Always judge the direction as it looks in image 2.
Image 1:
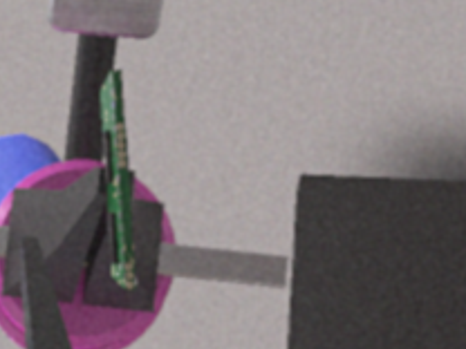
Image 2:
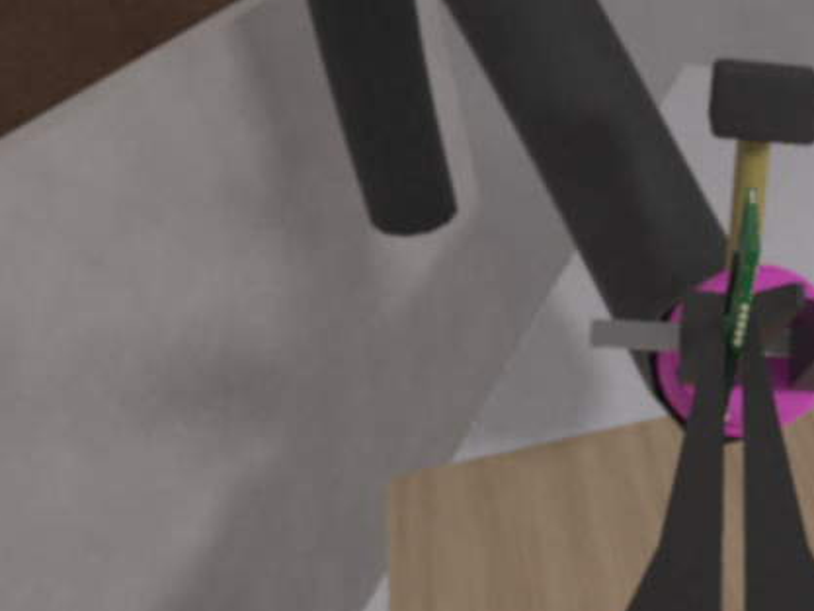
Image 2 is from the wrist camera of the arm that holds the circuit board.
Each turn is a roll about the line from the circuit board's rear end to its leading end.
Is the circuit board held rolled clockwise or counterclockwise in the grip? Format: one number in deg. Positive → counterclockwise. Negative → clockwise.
-10.0
